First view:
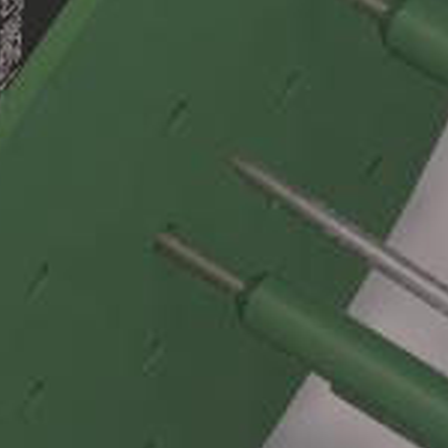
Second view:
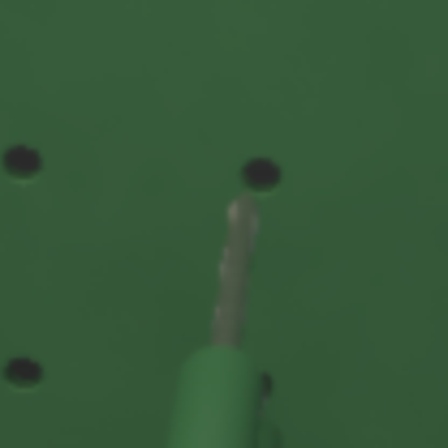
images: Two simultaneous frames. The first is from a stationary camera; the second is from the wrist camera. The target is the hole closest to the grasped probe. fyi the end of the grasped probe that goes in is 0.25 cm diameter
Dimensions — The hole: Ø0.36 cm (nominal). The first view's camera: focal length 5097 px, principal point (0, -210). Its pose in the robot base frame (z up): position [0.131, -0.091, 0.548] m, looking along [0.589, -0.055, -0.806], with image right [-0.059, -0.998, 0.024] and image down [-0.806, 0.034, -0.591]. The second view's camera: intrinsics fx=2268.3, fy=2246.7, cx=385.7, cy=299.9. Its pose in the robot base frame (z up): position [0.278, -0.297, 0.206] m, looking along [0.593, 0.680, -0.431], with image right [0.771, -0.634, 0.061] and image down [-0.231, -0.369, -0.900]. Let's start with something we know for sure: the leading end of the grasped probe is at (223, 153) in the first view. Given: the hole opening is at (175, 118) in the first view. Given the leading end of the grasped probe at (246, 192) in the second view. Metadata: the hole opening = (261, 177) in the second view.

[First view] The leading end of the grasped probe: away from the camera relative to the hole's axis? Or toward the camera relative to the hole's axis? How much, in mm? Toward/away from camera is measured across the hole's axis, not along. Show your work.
The first view: tip at (223, 153), hole at (175, 118)
The second view: tip at (246, 192), hole at (261, 177)
Let g be the gap along the axis, d the offset away from the first view's camera, and s the offset downward in the first view
s ≈ 0.5 mm
In the first view it looks 5.8 mm out along the axis: 0.96 g + 0.27 d = 5.8
In the second view it looks 1.6 mm out along the axis: 0.38 g + 0.77 d + 0.5 s = 1.6
Solving: g = 6.4 mm, d = -1.4 mm
Final answer: Toward, 1.4 mm

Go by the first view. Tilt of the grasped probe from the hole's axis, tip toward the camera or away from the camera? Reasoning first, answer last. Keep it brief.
If it were straight, the grasped probe would be seen about 75° from end-on
It's seen about 78° from end-on
Its rear end leans 78 - 75 = 3° away from the camera, so its tip points toward the camera
Final answer: Toward

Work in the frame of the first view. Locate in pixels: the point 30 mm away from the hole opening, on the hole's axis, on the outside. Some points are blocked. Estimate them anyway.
(428, 273)

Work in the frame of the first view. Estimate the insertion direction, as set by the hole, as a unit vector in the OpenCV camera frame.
[-0.81, -0.48, 0.33]

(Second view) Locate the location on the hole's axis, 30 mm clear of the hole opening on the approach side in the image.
(245, 310)

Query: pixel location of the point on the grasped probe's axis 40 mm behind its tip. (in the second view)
(216, 412)

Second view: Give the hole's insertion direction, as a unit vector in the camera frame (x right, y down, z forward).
[-0.01, -0.43, 0.90]

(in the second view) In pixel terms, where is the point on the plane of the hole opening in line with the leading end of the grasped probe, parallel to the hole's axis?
(250, 166)

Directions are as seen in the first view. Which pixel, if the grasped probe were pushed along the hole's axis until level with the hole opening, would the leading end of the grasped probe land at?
(169, 120)
